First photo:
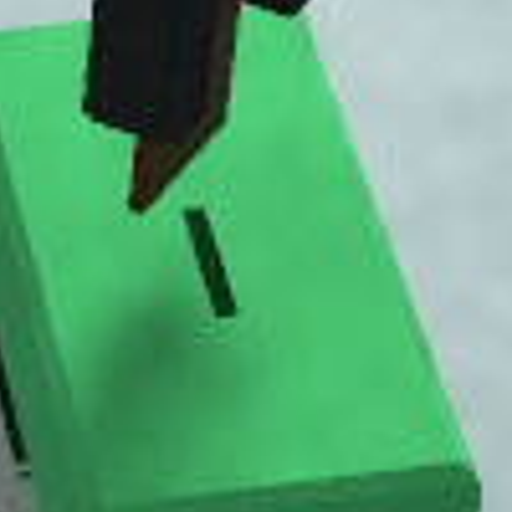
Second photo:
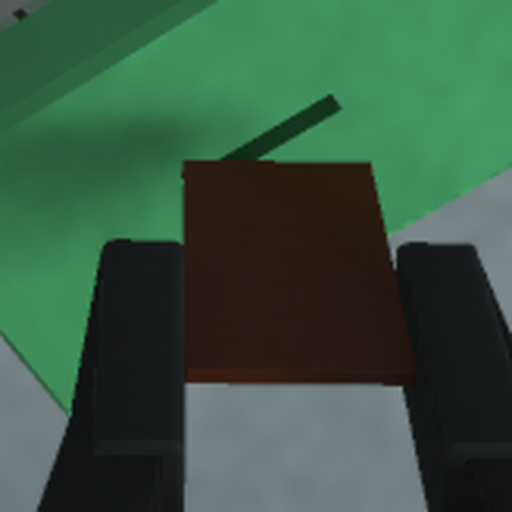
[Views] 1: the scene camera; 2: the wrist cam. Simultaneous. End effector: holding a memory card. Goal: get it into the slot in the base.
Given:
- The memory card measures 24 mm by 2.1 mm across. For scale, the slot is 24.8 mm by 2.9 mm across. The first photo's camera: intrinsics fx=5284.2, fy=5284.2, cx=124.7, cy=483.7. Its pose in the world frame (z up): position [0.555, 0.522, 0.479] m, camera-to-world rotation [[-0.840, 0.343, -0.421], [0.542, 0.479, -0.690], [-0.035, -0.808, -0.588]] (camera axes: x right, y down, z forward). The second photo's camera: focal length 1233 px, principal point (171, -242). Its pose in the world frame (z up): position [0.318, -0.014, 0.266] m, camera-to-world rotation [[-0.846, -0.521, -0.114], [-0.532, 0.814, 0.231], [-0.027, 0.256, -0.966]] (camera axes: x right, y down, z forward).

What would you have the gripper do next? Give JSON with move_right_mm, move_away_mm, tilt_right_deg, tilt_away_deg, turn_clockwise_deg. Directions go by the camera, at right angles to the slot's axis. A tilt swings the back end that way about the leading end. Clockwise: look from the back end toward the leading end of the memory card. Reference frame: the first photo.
{"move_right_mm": 3.6, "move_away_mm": -3.2, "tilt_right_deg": -7, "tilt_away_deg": 2, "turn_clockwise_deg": -35}
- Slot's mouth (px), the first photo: (210, 261)
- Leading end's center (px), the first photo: (177, 166)
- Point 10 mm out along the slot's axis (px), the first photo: (207, 193)
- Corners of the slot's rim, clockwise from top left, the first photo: (181, 209), (204, 206), (239, 315), (216, 318)
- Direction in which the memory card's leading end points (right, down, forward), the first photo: [-0.09, 0.79, 0.61]
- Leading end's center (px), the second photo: (276, 166)
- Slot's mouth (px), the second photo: (260, 146)
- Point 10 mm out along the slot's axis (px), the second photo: (264, 189)
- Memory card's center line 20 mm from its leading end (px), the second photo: (289, 288)
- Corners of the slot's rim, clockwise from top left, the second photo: (180, 182), (331, 93), (342, 109), (192, 197)
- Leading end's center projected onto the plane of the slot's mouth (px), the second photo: (271, 115)
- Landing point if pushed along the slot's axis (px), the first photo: (180, 248)
